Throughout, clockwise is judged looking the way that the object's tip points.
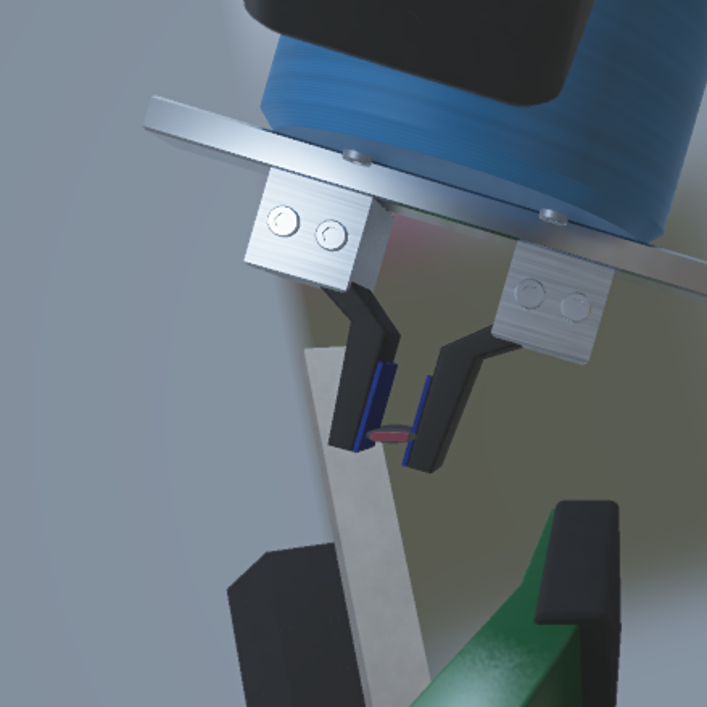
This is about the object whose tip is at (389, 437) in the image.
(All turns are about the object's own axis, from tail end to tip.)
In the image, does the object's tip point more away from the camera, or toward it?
toward
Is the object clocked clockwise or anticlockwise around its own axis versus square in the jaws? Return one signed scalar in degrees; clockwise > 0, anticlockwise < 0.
14
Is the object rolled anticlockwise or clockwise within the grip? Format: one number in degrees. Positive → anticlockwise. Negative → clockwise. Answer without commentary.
-14
